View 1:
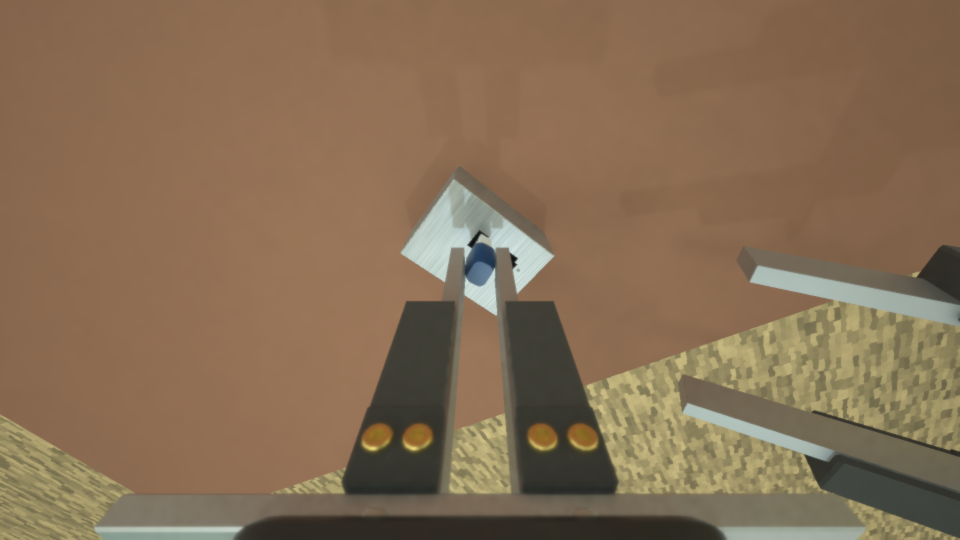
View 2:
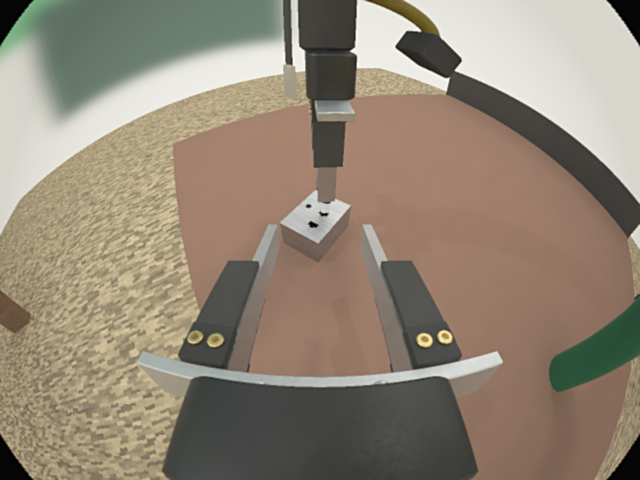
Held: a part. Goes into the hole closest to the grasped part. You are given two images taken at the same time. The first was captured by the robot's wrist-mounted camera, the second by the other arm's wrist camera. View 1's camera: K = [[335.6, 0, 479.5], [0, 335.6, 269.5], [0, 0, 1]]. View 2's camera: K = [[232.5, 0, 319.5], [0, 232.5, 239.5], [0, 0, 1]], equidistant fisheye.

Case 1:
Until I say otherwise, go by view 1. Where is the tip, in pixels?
x=481, y=245
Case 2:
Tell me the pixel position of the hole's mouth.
x=477, y=241
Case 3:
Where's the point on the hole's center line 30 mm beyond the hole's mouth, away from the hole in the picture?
x=477, y=264
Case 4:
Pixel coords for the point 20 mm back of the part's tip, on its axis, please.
x=480, y=260
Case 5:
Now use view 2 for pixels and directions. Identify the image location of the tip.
x=324, y=209
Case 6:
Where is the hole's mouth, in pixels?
x=323, y=213
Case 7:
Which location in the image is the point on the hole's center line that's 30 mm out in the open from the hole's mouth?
x=324, y=194
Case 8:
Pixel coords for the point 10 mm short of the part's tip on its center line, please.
x=324, y=203
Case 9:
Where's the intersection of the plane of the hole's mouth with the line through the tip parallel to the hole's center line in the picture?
x=324, y=214
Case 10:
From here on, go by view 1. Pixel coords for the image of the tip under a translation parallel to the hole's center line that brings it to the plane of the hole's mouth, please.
x=481, y=240
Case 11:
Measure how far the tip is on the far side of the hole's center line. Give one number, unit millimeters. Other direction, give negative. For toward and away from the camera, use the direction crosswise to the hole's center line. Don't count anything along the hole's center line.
-0.7
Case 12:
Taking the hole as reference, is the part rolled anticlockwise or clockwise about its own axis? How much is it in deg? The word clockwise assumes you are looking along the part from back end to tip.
8° anticlockwise
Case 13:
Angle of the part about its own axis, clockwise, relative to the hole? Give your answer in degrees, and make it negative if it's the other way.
-8
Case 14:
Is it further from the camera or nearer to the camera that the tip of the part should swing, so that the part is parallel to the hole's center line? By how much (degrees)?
1° nearer
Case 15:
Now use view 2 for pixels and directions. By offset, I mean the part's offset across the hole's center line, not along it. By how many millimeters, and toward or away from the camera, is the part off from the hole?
1.8 mm toward the camera.
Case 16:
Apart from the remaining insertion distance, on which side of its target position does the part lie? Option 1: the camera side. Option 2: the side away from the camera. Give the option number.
1
